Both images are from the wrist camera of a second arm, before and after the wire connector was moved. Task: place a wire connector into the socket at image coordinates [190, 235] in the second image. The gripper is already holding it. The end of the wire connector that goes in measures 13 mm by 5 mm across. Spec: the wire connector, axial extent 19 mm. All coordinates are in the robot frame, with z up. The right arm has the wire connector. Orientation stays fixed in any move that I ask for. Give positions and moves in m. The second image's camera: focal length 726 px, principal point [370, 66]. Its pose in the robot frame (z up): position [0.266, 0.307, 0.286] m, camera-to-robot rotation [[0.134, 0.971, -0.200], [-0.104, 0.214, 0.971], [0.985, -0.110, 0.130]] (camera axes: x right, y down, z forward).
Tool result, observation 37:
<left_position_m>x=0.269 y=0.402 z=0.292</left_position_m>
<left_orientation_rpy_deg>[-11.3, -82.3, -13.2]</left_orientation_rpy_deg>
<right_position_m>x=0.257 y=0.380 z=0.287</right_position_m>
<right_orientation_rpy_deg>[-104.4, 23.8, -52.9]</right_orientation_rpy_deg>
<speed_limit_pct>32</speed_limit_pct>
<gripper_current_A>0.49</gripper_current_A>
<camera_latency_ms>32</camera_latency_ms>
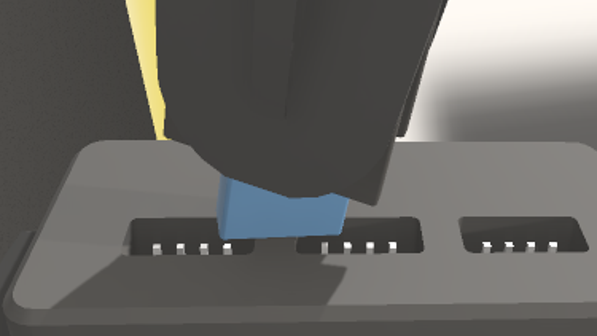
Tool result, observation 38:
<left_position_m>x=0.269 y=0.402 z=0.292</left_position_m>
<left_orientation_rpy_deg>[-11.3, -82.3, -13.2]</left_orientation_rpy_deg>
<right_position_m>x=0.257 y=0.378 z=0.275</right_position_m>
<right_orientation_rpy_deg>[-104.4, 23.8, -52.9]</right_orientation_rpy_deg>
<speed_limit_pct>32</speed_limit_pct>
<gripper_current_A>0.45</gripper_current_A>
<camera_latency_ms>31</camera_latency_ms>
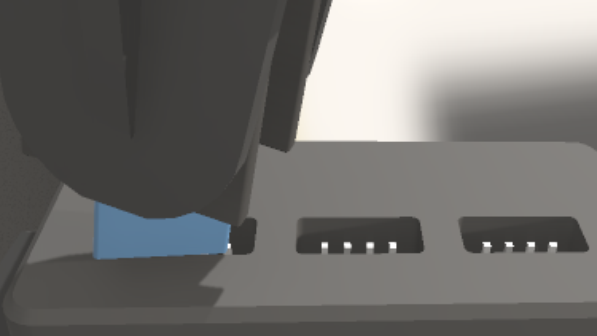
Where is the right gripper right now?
x=0.257 y=0.378 z=0.275
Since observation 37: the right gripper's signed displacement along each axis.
x=0.000 y=-0.002 z=-0.012
